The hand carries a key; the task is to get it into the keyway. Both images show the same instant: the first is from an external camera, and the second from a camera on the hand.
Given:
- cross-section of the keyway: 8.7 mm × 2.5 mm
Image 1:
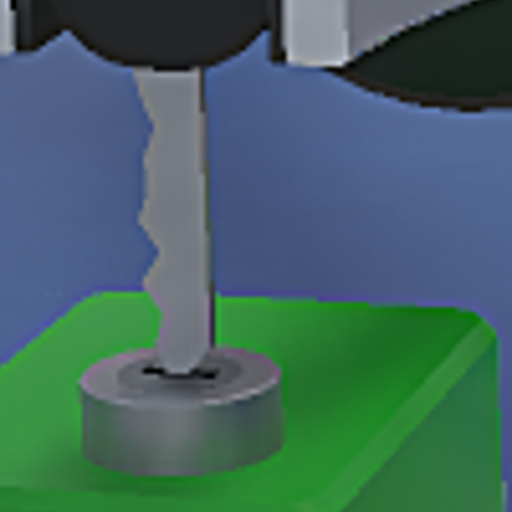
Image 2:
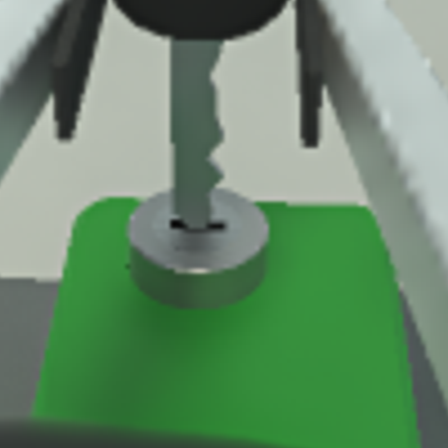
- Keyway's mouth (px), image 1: (180, 373)
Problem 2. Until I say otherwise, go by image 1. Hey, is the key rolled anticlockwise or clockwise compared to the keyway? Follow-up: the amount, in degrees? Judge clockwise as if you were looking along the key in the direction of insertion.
Can't tell exactly from this view: somewhere between 23° clockwise and 9° anticlockwise. I'd look again from closer, or from another side.
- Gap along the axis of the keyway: 0 mm
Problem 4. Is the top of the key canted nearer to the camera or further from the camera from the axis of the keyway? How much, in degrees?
0°
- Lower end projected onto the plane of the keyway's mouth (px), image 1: (180, 372)
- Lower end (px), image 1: (180, 371)
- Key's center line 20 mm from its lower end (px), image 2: (198, 118)
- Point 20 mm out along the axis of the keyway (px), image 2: (198, 118)
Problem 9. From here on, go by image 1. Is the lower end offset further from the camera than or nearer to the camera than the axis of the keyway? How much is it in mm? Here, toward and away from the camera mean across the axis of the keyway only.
0 mm
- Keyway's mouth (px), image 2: (197, 225)
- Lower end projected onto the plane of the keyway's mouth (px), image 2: (198, 226)
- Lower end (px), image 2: (198, 225)
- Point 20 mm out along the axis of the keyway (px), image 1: (172, 194)
